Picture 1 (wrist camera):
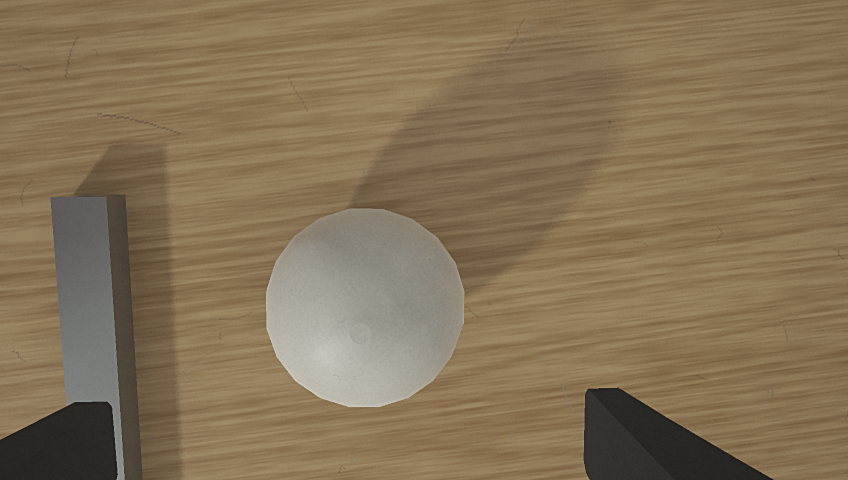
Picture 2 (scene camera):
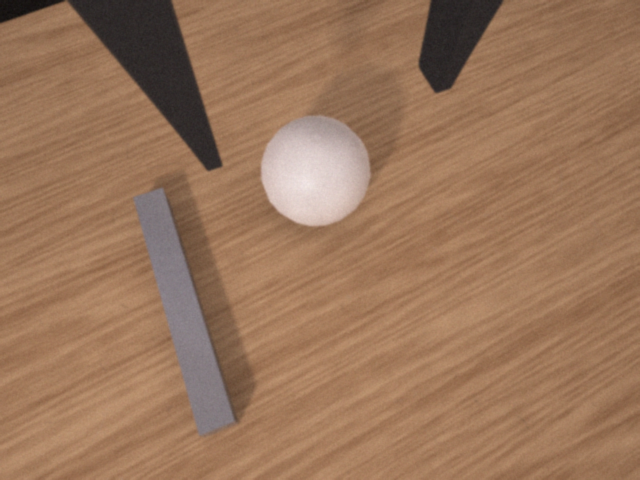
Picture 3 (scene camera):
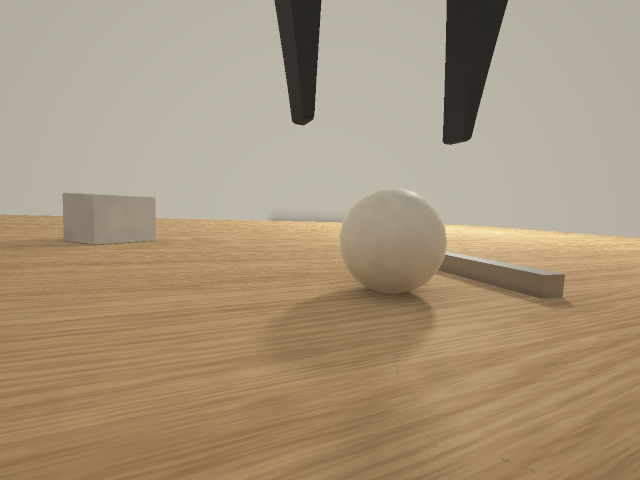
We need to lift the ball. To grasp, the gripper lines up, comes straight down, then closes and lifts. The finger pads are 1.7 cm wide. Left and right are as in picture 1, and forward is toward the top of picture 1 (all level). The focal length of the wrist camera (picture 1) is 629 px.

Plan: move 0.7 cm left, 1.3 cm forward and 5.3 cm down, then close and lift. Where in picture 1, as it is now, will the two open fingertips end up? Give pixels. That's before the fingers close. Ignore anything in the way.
(174, 306) and (506, 299)

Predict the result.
It's held firmly, and lifts cleanly.
